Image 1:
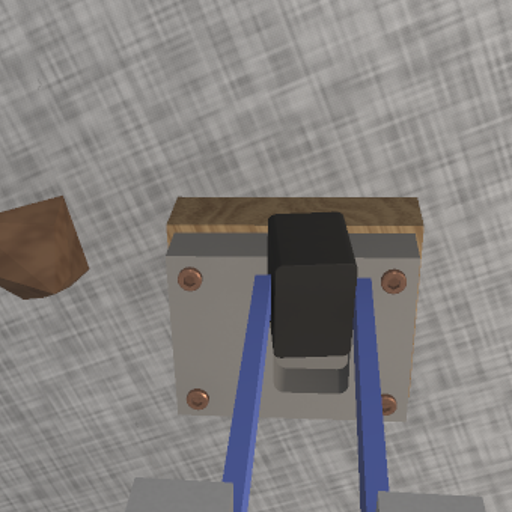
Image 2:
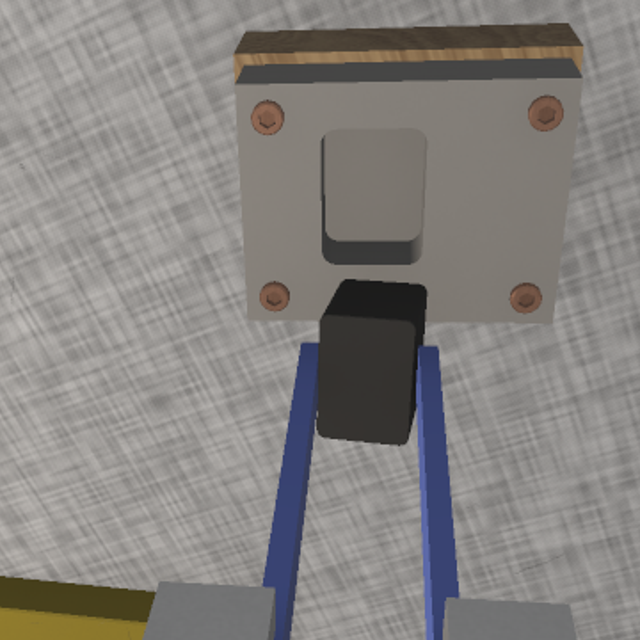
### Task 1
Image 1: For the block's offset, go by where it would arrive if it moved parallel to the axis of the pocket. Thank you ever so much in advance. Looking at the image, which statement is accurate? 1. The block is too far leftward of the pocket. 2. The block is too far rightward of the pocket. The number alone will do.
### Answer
1
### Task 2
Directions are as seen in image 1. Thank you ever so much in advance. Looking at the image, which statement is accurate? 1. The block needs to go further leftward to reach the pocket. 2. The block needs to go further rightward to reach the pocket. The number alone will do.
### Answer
2
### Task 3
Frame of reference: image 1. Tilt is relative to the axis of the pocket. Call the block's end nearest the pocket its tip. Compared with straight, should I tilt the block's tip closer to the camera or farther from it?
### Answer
Farther from the camera.
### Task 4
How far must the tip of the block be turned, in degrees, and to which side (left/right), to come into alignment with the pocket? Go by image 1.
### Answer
7 degrees, right
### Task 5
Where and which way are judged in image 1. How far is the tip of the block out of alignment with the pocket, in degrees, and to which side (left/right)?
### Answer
7 degrees, left
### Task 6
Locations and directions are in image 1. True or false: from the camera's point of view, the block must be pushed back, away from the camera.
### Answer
True
